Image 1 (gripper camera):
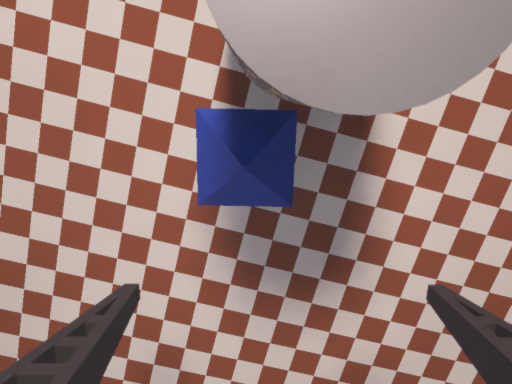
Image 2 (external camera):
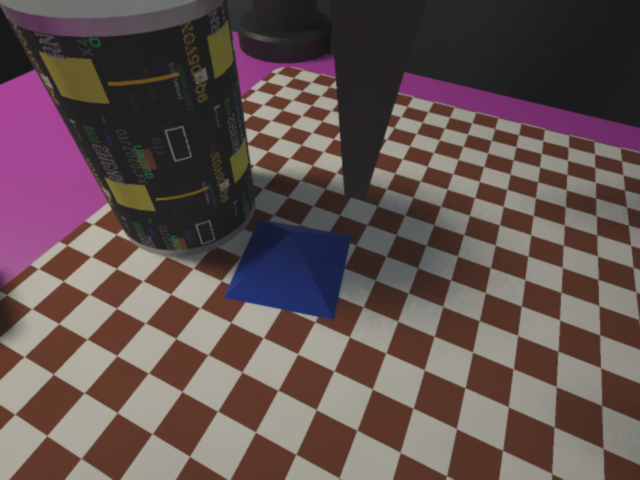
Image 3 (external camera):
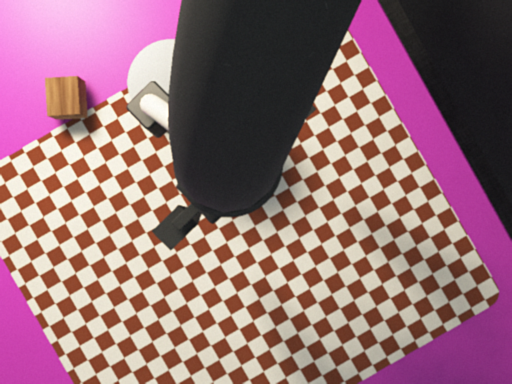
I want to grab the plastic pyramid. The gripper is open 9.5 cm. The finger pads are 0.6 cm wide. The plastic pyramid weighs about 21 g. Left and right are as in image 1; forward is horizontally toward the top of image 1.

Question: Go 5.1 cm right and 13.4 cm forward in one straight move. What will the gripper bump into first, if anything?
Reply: The can
